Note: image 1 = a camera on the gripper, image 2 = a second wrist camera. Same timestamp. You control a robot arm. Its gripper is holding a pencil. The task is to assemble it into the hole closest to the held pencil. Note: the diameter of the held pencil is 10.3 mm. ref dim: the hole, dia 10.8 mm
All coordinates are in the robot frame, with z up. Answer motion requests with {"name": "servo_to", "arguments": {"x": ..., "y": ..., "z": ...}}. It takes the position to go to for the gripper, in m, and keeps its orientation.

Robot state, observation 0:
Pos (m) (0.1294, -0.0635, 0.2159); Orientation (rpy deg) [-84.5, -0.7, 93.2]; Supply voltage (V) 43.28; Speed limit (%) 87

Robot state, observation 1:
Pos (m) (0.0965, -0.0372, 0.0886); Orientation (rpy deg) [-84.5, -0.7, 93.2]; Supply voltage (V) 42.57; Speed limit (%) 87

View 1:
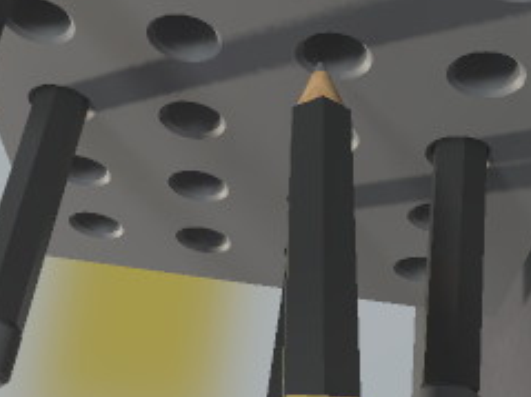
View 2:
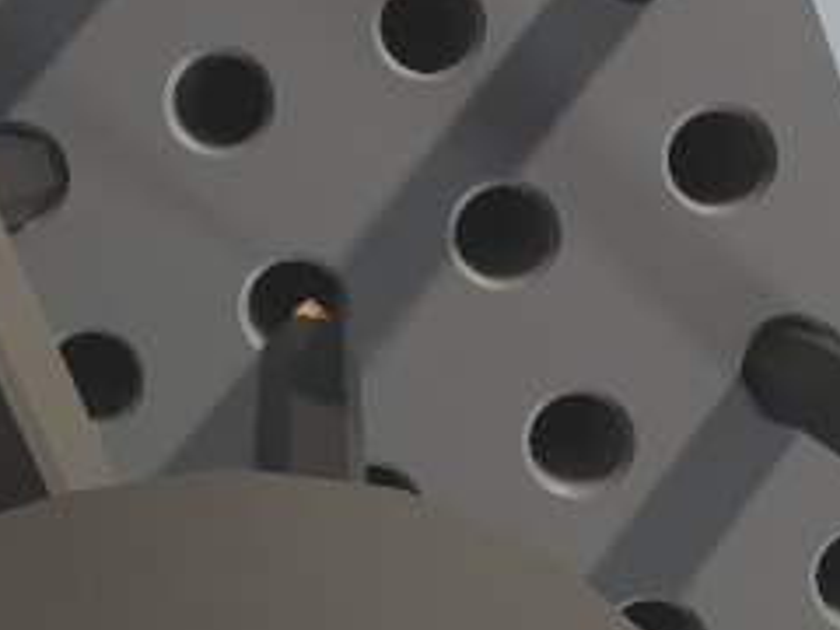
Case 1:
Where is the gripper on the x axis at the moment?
0.0965 m

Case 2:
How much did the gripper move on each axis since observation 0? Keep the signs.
(-0.0329, 0.0263, -0.1273)

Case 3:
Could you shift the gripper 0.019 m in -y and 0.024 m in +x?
{"name": "servo_to", "arguments": {"x": 0.1205, "y": -0.0562, "z": 0.0886}}
